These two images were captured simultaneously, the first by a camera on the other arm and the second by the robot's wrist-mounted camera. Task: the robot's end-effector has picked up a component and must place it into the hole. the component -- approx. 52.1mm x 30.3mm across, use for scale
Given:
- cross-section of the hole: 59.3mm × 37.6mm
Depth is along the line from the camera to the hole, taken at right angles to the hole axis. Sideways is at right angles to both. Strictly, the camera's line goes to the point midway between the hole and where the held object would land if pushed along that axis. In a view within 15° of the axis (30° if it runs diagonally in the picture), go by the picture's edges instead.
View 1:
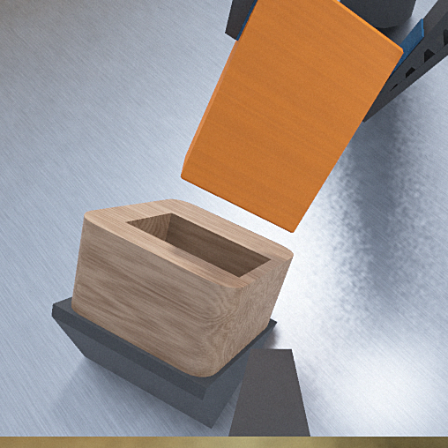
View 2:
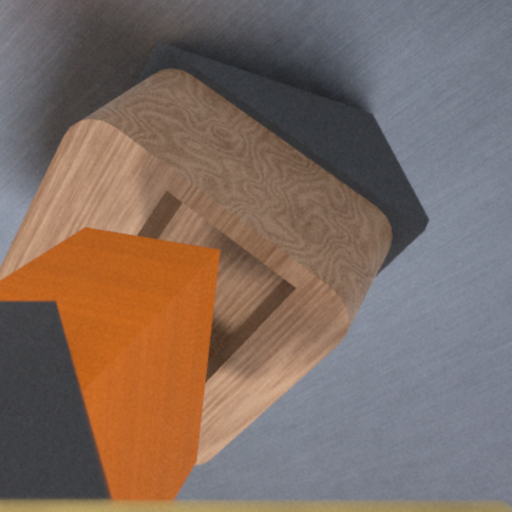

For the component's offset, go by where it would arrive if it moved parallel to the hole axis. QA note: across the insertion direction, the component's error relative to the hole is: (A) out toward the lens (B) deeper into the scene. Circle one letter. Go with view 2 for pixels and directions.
A

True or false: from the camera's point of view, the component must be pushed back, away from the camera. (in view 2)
True

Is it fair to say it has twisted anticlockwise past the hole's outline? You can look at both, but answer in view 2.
Yes

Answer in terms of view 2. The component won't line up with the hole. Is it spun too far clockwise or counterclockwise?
It's spun 30° too far counterclockwise.

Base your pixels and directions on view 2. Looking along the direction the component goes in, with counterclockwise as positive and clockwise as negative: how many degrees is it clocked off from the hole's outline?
30°

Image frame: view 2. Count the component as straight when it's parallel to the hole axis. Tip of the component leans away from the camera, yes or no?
Yes
